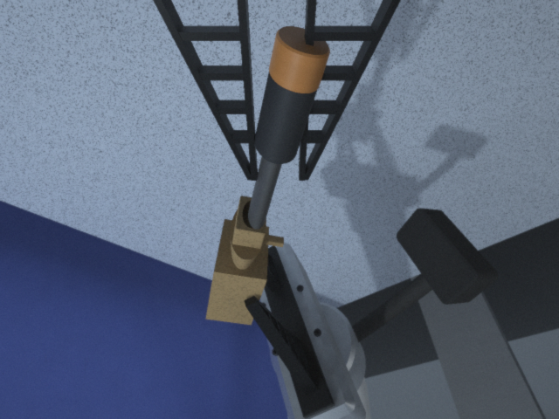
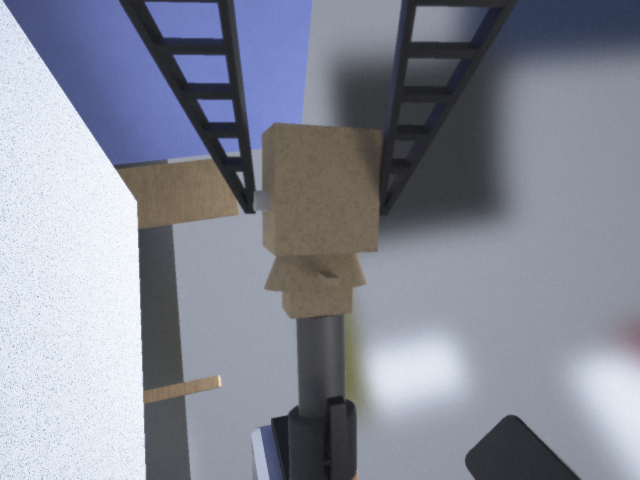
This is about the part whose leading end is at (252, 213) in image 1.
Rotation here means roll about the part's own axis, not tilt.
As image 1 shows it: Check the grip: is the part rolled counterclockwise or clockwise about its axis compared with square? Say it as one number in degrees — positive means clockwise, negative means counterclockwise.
17.7

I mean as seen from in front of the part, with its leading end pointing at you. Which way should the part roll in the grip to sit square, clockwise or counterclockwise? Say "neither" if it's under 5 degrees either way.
counterclockwise

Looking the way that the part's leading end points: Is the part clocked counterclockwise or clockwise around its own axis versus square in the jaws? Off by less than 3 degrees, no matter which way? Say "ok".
counterclockwise
